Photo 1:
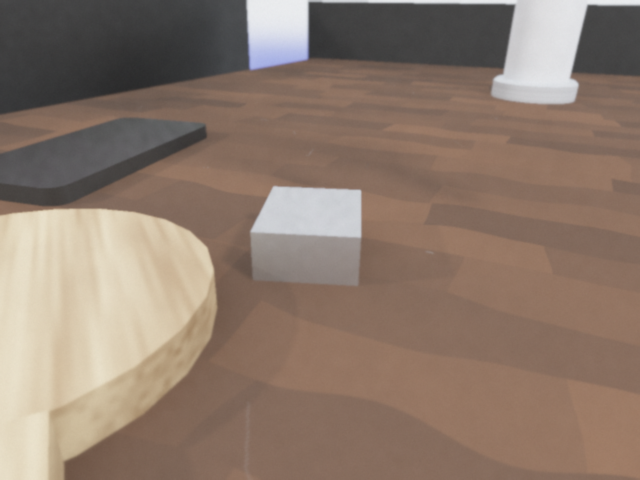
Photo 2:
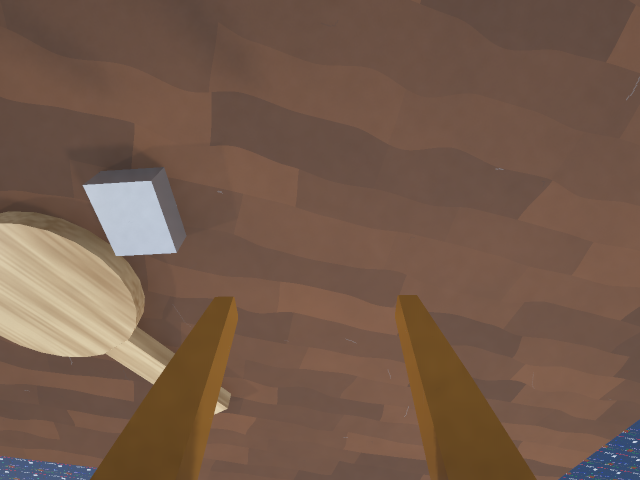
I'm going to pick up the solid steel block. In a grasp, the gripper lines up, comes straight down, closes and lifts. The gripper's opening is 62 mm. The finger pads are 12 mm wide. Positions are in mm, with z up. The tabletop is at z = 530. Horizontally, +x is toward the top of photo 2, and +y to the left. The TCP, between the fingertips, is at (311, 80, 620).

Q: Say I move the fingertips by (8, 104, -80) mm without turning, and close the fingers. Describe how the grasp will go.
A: It's held firmly, and lifts cleanly.
